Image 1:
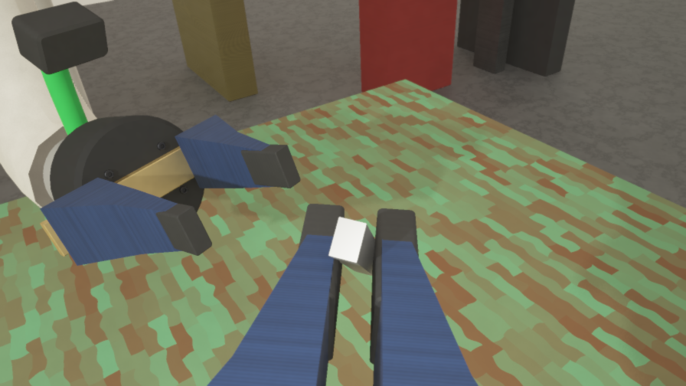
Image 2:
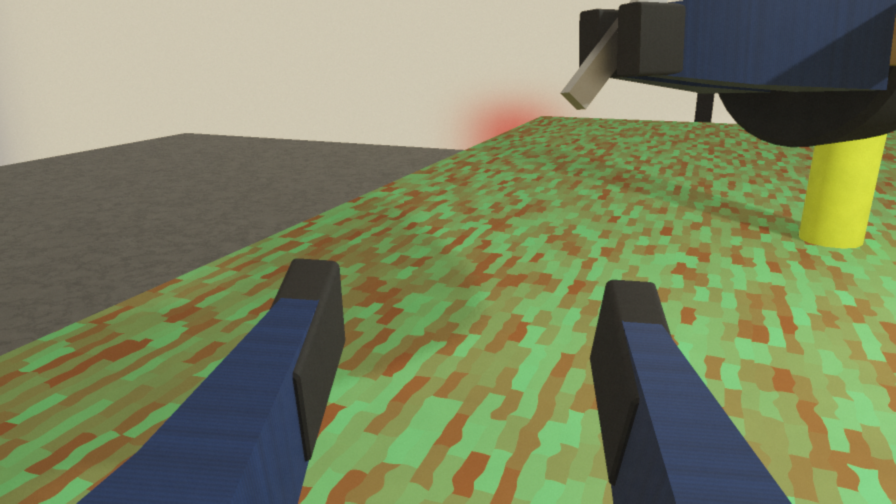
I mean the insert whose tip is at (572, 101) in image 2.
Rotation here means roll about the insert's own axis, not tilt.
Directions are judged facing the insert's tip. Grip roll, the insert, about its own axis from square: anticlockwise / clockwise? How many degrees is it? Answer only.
anticlockwise, 11°

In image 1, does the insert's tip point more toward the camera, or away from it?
away

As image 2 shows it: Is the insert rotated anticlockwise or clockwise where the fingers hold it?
anticlockwise

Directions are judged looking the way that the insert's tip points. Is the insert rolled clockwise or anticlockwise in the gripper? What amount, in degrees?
clockwise, 11°
